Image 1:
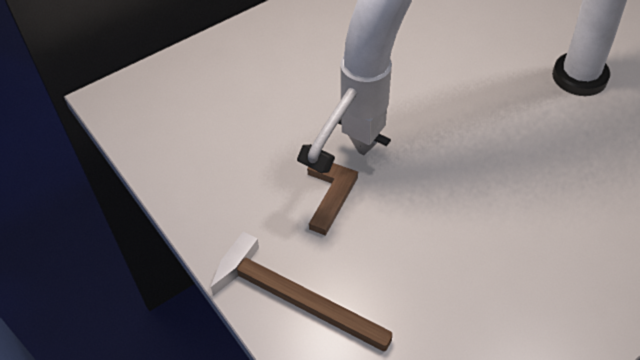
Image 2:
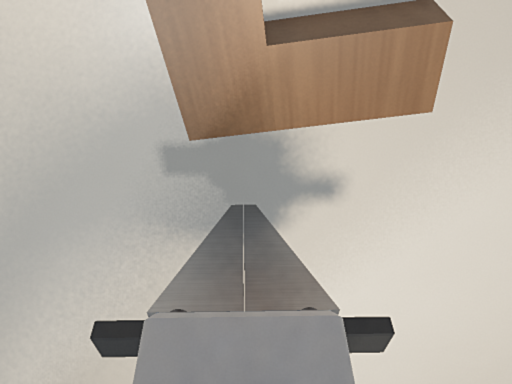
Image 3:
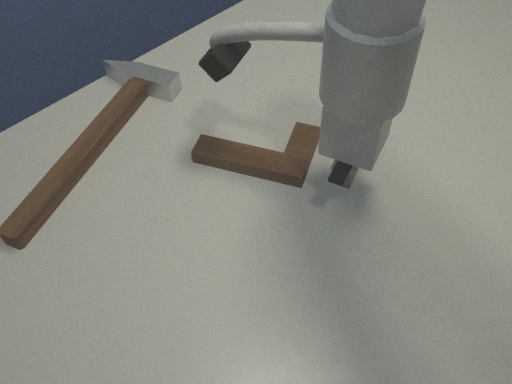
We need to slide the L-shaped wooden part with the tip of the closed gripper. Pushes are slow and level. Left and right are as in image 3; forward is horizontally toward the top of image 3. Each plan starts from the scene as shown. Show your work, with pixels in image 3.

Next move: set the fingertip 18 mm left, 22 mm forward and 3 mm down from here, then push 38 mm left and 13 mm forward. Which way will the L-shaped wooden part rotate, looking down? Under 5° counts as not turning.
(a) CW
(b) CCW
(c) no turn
Center of mass: [265, 155]
Path: [326, 169] to [287, 160]
Looking along the push, its line passes 3 mm right of the center of mass.
That leaves almost no lever to turn it.
Answer: c

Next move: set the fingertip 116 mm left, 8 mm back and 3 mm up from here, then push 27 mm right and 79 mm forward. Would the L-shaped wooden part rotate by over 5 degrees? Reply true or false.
Center of mass: [265, 155]
Path: [225, 191] to [253, 131]
Looking along the push, its line passes 21 mm left of the center of mass.
Pushing on the left turns it clockwise.
Answer: true

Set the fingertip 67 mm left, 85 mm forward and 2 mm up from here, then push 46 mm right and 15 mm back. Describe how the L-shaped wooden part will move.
Center of mass: [265, 155]
Path: [275, 122] to [319, 132]
Looking along the push, its line passes 47 mm left of the center of mass.
Pushing on the left turns it clockwise.
Answer: It slides, and turns clockwise by about 25° (seen from above).
